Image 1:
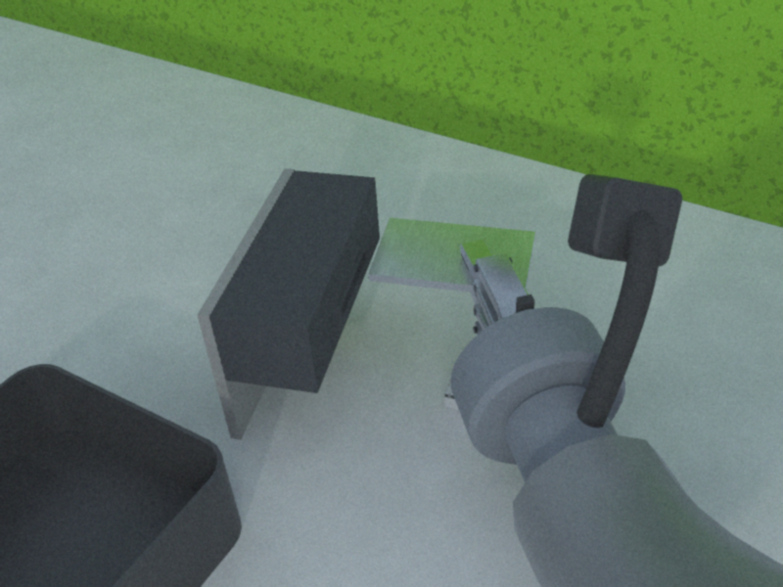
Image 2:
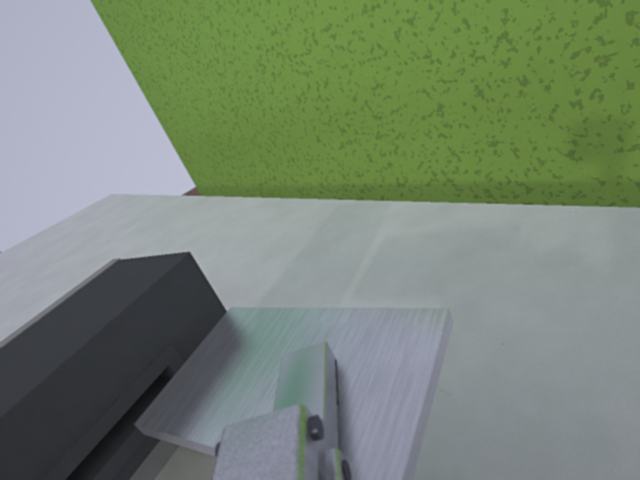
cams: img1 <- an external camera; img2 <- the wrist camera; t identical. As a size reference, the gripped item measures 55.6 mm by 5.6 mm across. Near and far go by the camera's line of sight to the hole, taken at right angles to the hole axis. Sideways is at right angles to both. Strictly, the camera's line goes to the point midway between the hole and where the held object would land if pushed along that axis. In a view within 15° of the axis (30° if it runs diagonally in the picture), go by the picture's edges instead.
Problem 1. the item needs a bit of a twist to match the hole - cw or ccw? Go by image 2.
cw
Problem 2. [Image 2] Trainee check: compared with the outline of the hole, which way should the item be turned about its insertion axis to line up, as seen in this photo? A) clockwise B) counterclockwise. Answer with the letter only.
A
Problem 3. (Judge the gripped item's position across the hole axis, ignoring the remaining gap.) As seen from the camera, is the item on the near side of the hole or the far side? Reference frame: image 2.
far
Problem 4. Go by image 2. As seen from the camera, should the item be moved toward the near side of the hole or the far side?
near
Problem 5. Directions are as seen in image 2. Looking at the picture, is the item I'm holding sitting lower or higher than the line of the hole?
higher
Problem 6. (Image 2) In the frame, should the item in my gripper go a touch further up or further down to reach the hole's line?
down
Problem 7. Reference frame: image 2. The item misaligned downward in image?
No
